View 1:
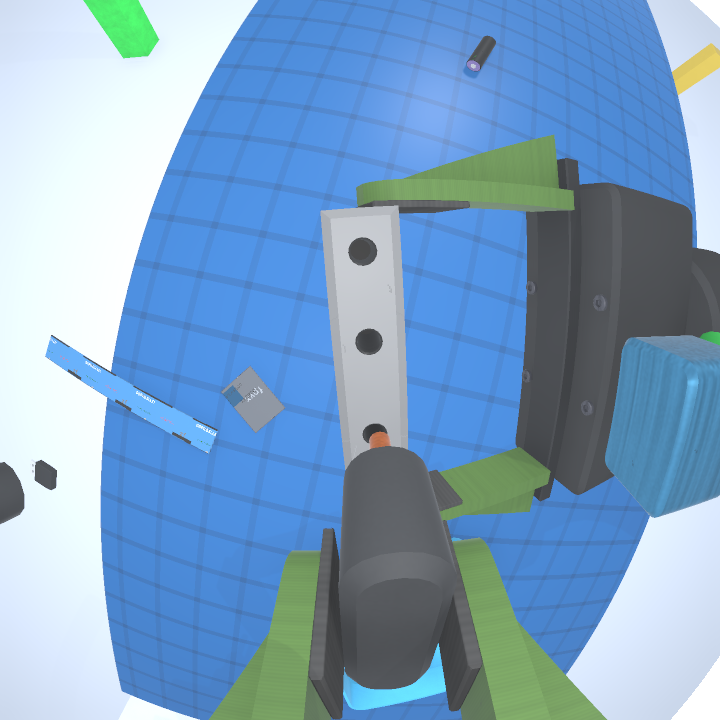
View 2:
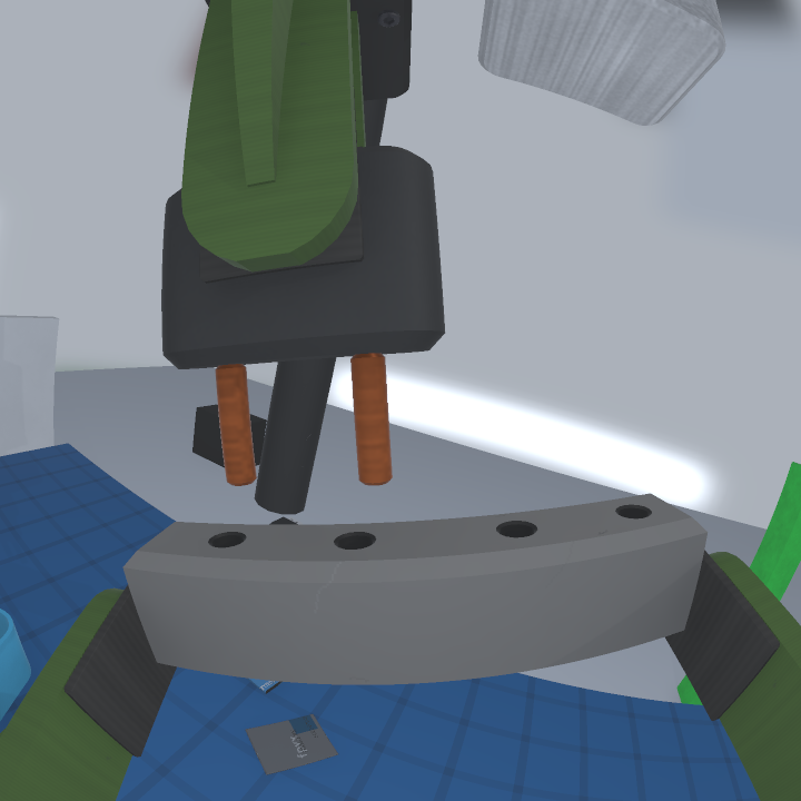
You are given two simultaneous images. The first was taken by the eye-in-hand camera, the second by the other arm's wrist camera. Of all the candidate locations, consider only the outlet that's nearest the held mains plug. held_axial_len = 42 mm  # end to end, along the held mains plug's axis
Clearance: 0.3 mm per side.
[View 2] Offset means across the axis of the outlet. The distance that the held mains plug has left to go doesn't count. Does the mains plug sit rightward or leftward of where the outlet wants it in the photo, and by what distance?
Rightward, 3 mm
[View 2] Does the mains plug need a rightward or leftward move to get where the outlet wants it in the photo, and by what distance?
Leftward, 3 mm
